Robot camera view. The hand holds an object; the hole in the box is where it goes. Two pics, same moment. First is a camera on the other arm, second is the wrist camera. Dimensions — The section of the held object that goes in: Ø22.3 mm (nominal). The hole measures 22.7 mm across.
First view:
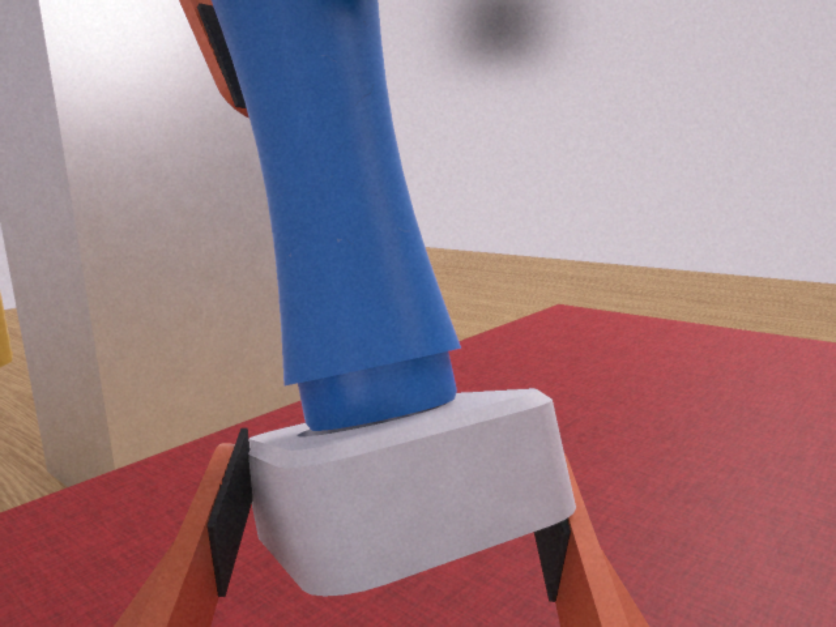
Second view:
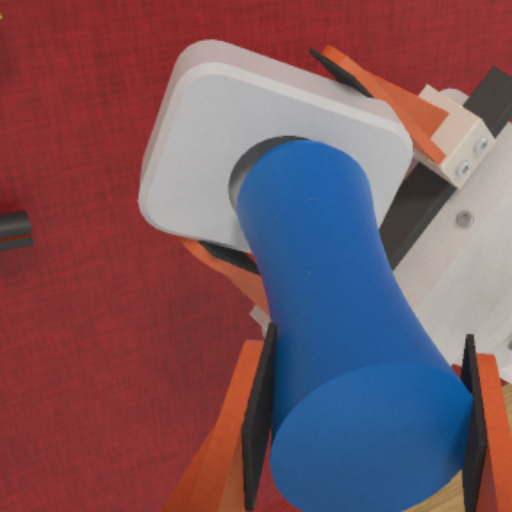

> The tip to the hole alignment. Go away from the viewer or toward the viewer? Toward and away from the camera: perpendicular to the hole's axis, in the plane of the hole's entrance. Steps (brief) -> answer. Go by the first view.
The first view: tip at (383, 413), hole at (372, 418)
The second view: tip at (300, 188), hole at (286, 187)
Let g be the gap along the axis, d the offset away from the first view's camera, and s the offset to the right in the first view
s ≈ 1.7 mm
In the first view it looks 0.3 mm out along the axis: 1.0 g + 0.08 d = 0.3
In the second view it looks 0.9 mm out along the axis: 0.47 g - 0.69 d - 0.55 s = 0.9
Solving: g = 0.5 mm, d = -2.3 mm
Answer: away
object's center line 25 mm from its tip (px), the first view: (348, 246)
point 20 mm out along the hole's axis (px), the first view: (345, 286)
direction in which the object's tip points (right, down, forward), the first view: [0.21, 0.98, -0.05]
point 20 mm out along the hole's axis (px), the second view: (299, 239)
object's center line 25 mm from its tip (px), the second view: (320, 255)
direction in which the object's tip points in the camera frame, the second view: [-0.25, -0.47, 0.85]
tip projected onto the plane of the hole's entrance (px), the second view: (300, 187)
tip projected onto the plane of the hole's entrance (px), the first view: (384, 416)
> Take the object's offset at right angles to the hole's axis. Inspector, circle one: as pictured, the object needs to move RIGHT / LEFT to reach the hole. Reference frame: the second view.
Left
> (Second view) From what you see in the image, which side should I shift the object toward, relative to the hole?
The left
